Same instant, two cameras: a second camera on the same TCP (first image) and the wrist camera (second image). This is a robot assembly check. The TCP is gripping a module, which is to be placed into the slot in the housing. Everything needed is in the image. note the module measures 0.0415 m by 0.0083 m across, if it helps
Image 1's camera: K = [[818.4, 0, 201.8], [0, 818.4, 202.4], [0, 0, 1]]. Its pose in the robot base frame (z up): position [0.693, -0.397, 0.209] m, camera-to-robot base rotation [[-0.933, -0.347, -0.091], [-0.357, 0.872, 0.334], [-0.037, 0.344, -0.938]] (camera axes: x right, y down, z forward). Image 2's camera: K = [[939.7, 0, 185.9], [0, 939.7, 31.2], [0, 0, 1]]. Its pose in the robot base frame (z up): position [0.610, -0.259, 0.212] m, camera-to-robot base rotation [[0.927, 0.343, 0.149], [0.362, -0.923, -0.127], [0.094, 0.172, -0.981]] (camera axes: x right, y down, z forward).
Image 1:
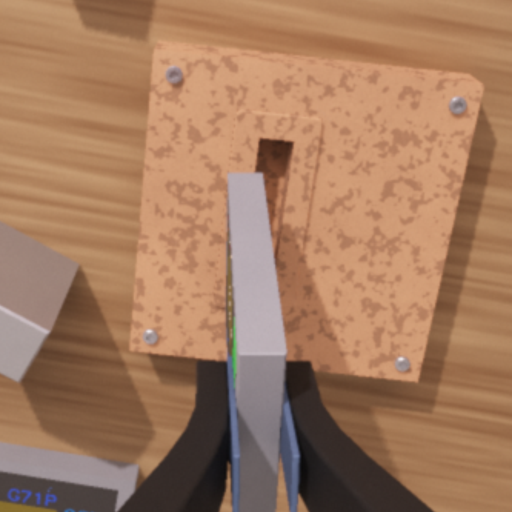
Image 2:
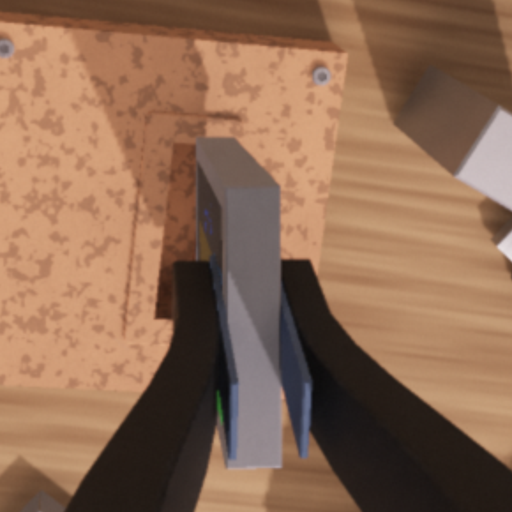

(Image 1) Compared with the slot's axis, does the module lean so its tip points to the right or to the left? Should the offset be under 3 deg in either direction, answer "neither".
neither
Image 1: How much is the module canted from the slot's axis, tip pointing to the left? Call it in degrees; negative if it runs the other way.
1
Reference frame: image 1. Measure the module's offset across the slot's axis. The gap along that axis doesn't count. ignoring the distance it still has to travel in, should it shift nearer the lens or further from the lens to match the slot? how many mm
nearer the lens, 3.5 mm
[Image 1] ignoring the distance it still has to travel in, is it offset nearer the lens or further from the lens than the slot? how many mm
further from the lens, 3.5 mm
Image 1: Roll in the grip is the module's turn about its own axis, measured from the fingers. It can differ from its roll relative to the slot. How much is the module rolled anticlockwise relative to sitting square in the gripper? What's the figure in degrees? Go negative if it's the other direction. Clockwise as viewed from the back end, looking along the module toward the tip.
0
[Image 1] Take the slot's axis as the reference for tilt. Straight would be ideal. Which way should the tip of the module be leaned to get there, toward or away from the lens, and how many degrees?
Away from the lens, 10°
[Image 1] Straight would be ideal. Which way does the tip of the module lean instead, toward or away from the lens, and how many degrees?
Toward the lens, 10°
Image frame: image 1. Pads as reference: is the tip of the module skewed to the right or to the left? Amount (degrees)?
0 deg
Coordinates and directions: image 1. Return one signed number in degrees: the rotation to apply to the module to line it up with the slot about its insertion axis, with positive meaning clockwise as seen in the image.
6
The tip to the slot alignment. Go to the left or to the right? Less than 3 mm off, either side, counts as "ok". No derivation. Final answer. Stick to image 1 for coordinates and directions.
right
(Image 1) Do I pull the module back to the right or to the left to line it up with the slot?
right
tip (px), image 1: (242,246)
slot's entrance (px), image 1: (266,217)
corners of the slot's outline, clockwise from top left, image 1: (259,137), (294,141), (272,292), (239,288)
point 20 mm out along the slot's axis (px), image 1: (269,248)
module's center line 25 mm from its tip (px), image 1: (247,307)
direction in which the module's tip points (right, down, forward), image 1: [0.00, -0.50, 0.87]
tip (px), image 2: (214,232)
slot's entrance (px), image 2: (182,233)
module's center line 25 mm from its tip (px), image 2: (226,261)
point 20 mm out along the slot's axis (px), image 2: (191,270)
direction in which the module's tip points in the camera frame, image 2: [-0.06, 0.00, 1.00]
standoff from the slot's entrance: 9.9 mm
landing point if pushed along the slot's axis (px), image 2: (209,216)
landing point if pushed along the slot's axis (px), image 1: (242,231)
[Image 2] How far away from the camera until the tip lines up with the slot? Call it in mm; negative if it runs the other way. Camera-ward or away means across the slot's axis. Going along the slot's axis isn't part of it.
2.2
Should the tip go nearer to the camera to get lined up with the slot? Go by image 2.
no
